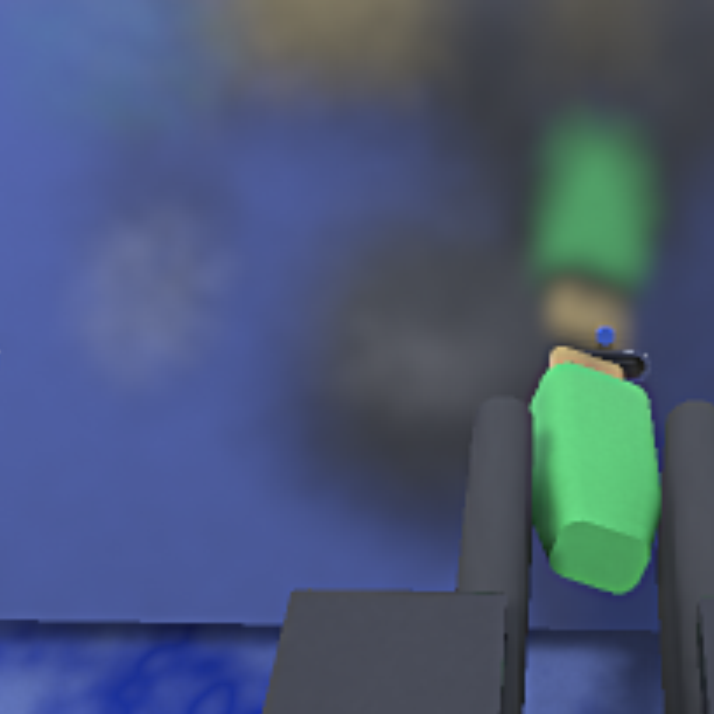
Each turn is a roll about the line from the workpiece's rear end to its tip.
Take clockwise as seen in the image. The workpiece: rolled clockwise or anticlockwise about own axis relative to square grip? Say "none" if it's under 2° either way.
clockwise

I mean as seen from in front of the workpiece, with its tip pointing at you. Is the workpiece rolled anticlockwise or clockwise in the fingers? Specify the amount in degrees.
21° anticlockwise

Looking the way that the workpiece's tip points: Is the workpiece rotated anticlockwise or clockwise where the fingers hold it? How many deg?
21° clockwise

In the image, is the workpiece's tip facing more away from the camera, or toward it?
away
